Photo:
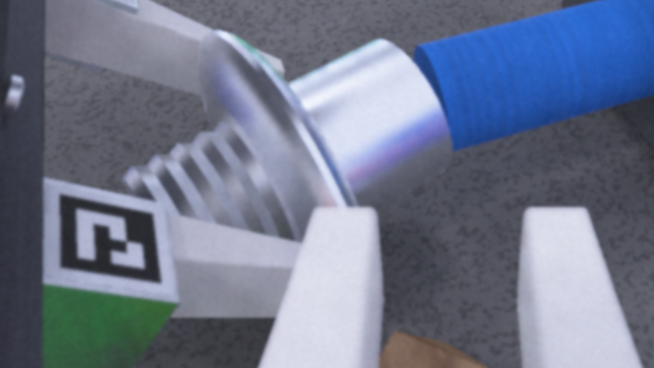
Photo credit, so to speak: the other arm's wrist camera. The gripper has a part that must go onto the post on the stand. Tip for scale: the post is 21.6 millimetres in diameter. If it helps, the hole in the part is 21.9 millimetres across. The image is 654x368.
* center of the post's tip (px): [431, 99]
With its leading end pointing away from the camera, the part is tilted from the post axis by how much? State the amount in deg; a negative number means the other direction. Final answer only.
+11.7
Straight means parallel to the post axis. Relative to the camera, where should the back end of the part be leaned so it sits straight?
Away from the camera
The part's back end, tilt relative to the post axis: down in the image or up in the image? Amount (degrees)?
down, 12.8°
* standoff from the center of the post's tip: 4.5 mm
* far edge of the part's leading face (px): [385, 115]
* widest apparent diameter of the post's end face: 111 px
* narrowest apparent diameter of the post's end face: 24 px
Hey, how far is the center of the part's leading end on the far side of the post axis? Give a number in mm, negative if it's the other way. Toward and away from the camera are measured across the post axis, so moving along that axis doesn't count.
0.0
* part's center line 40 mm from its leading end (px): [219, 210]
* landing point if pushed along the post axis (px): [431, 100]
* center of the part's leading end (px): [408, 106]
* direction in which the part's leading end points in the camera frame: [0.79, -0.44, 0.41]
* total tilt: 17.3°
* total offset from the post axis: 0.1 mm
